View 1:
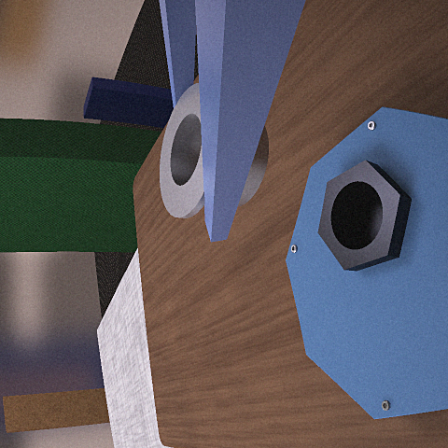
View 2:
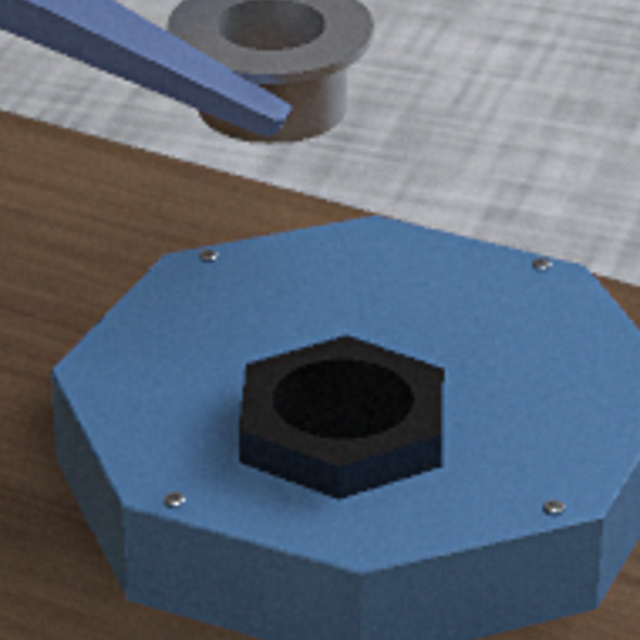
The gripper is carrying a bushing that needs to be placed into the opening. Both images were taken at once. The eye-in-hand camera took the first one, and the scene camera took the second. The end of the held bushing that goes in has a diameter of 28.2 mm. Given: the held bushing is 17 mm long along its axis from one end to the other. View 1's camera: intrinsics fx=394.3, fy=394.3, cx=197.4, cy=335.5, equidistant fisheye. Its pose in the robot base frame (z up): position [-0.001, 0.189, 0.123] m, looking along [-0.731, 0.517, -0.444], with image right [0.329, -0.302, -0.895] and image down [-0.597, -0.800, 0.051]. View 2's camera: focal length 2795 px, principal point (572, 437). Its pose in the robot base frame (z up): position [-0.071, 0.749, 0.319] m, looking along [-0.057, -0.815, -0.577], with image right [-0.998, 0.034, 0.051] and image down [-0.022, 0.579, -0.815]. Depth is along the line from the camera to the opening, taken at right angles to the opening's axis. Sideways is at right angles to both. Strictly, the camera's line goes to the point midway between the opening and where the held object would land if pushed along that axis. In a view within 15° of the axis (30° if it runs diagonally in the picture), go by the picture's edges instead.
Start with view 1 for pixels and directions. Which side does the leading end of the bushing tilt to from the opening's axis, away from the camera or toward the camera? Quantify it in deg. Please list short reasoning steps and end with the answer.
If it were straight, the bushing would be seen about 59° from end-on
It's seen about 60° from end-on
Its rear end leans 60 - 59 = 1° away from the camera, so its leading end points toward the camera
So: Toward, 1 degree

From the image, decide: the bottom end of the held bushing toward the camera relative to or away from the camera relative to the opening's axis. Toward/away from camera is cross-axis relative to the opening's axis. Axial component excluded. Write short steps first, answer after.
View 1: leading end at (240, 160), opening at (355, 215)
View 2: leading end at (272, 106), opening at (343, 398)
Let g be the gap along the axis, d the offset away from view 1's camera, and s the offset downward in view 1
s ≈ -10.2 mm
In view 1 it looks 34.8 mm out along the axis: 0.67 g + 0.75 d + 0.03 s = 34.8
In view 2 it looks 55.1 mm out along the axis: 0.82 g - 0.51 d + 0.25 s = 55.1
Solving: g = 63.9 mm, d = -10.3 mm
So: Toward

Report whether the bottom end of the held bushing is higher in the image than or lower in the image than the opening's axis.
Higher
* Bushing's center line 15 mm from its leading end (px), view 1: (192, 150)
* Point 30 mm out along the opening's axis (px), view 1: (300, 203)
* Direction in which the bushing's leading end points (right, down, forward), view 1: [0.90, -0.03, 0.44]
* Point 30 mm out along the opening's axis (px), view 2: (343, 271)
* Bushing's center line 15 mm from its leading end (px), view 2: (271, 35)
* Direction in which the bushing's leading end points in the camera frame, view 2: [-0.04, 0.81, 0.59]
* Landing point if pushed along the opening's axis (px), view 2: (276, 385)
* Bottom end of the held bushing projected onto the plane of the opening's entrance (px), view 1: (378, 195)

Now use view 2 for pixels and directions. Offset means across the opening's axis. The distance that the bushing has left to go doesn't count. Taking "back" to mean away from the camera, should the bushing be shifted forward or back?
forward

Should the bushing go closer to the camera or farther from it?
Closer
